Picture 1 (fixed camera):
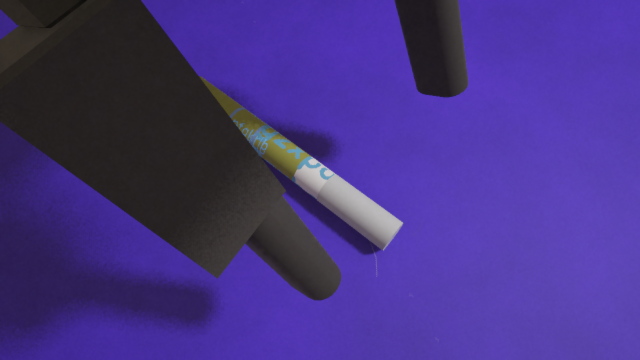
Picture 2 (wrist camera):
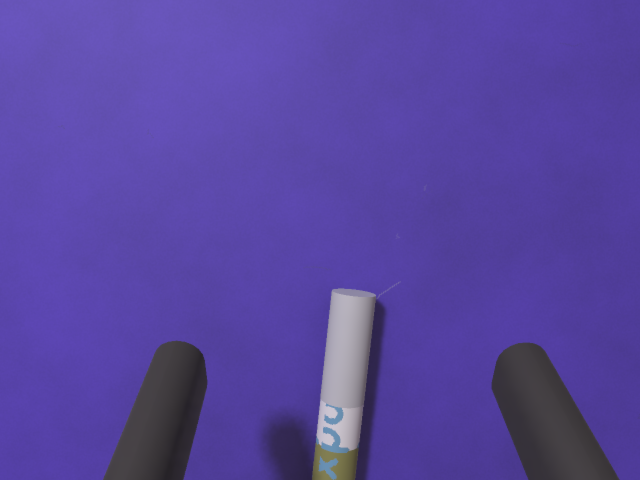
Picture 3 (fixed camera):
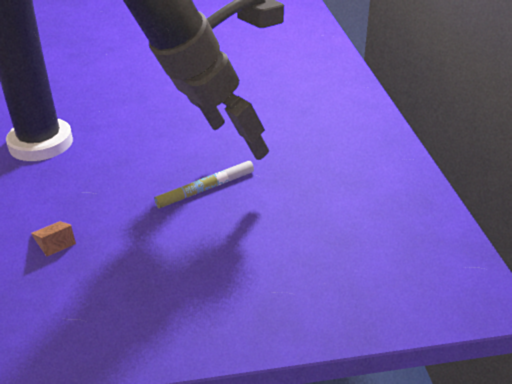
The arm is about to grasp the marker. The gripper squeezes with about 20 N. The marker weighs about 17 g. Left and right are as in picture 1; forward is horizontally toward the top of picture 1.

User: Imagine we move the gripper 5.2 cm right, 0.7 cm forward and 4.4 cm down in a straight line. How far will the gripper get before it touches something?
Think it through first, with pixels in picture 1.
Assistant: Path of the gripper's tip: [384, 169] to [480, 197]
Height above the table: 5.6 cm to 1.2 cm
Nothing is in the way.
Answer: All the way
